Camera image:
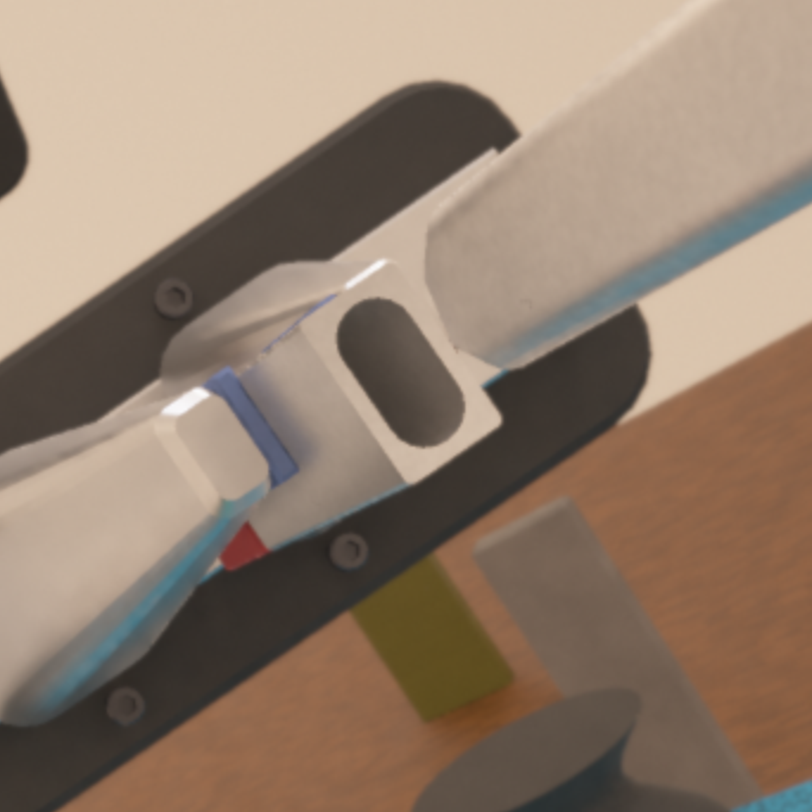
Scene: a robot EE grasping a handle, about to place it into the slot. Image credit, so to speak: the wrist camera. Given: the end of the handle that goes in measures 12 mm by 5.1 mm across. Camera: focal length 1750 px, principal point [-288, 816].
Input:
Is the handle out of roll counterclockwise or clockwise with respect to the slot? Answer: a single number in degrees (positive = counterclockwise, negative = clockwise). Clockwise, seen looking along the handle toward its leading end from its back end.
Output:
-11

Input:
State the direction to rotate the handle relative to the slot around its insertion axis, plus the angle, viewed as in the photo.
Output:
counterclockwise, 11°

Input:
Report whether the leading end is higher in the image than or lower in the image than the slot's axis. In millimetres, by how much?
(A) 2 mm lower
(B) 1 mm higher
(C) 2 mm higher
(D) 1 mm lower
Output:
A

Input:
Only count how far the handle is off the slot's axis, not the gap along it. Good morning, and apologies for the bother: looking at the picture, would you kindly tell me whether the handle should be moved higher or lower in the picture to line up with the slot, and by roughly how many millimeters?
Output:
Higher, by 2 mm

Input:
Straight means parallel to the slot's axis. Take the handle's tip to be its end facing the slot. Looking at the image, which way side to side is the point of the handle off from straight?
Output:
Left

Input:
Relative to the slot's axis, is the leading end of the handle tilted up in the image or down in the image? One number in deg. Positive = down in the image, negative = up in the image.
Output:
1

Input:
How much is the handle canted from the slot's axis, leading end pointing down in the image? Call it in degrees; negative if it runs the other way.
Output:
1

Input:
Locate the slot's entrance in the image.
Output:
[400, 372]

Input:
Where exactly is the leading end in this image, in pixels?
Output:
[457, 301]

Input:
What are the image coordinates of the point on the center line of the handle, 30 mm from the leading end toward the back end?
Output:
[734, 112]

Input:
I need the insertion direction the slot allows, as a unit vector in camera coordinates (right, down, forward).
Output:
[0.00, 0.00, 1.00]

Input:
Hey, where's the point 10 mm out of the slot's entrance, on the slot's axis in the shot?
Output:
[451, 339]

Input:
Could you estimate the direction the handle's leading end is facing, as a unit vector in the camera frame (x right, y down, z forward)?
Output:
[-0.04, 0.02, 1.00]

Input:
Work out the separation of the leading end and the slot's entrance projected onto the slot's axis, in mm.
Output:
26 mm

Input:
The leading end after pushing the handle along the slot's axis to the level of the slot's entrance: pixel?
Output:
[323, 394]

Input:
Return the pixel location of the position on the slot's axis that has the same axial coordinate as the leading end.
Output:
[551, 275]
